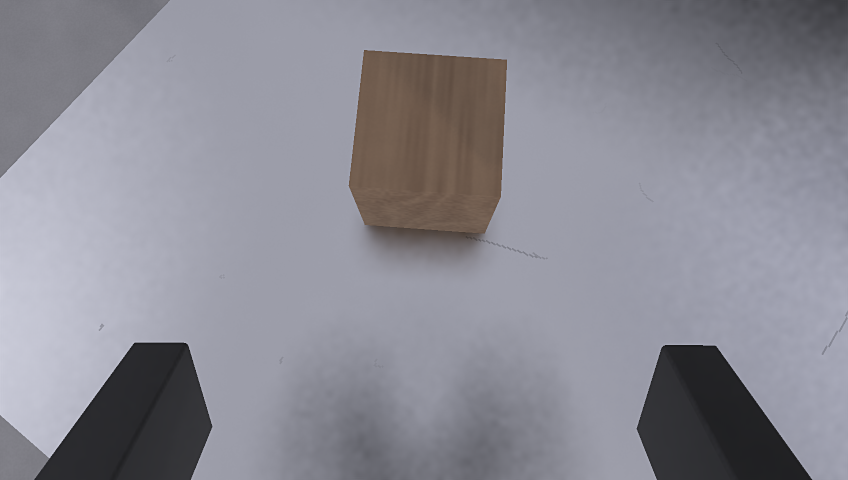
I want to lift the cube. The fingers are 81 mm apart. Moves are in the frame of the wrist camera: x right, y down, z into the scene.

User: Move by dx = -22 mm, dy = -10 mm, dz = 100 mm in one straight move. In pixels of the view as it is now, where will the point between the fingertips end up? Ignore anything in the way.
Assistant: (364, 286)

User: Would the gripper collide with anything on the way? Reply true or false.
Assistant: true

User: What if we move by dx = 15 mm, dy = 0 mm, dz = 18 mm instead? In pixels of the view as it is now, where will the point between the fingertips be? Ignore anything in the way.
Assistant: (492, 366)

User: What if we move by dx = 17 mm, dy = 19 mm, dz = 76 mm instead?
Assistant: (478, 385)

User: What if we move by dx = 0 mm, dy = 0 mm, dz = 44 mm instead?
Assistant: (424, 343)

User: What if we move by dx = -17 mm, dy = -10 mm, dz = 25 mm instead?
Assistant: (351, 314)

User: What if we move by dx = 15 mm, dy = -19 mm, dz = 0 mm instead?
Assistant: (508, 282)

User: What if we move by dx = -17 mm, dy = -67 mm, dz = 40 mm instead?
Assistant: (358, 82)
